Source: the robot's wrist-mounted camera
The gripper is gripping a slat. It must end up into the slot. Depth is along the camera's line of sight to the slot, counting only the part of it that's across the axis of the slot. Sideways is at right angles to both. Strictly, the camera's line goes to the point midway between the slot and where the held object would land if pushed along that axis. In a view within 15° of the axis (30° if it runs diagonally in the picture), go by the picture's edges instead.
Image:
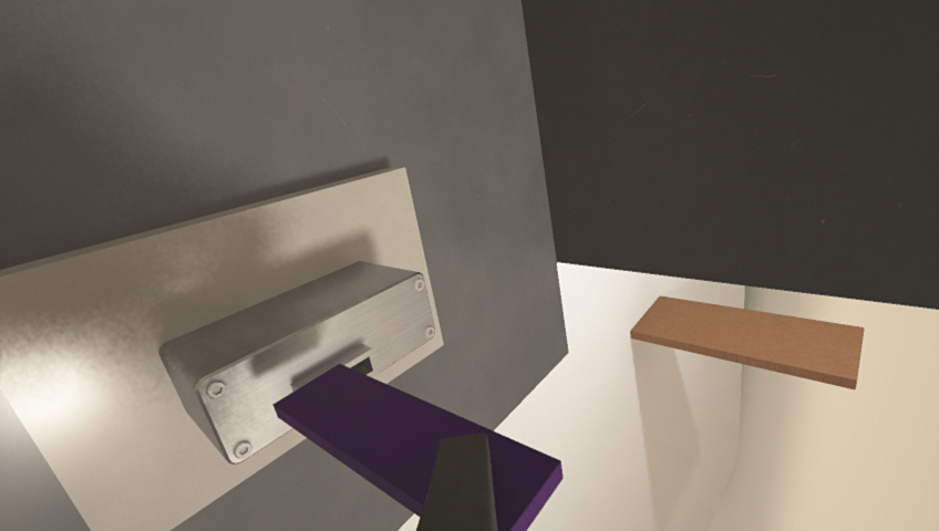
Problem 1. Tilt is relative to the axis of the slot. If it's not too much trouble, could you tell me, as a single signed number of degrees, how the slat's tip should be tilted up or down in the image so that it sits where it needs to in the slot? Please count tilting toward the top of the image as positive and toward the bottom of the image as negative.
+2°
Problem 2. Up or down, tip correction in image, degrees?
Up 2°
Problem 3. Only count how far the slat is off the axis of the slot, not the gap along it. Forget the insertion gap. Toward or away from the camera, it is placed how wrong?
Too much toward the camera
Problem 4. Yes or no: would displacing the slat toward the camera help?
No
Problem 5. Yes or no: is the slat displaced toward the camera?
Yes
